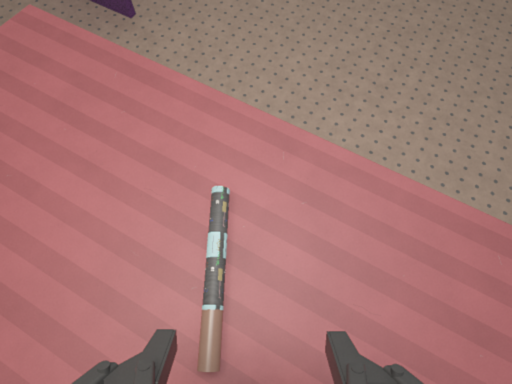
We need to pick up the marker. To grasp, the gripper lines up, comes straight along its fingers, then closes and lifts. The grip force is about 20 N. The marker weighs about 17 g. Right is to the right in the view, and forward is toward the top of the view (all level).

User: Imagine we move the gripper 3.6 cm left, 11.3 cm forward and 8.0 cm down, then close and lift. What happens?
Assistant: The fingers miss it, and close on air.
